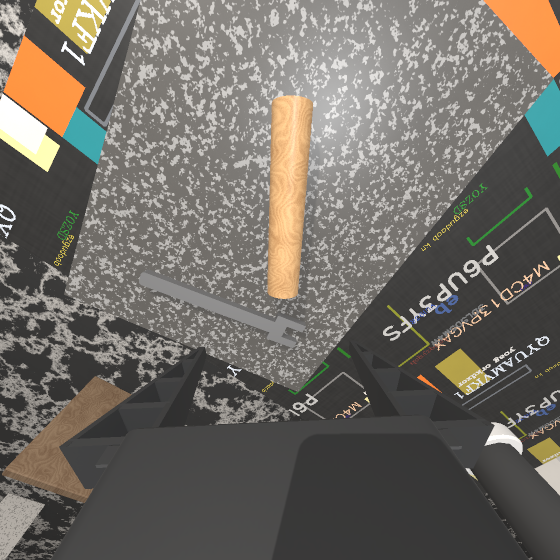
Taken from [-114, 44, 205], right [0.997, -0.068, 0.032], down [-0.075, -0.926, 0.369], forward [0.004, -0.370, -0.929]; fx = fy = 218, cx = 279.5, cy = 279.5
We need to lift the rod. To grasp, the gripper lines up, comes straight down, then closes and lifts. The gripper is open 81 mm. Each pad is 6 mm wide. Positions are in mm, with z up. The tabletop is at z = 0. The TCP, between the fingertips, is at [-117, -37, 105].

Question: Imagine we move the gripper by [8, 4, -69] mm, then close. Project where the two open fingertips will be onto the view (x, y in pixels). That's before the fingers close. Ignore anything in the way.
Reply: [237, 292] and [332, 288]

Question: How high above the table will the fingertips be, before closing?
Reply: 36 mm

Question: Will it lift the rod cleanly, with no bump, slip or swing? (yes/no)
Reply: no
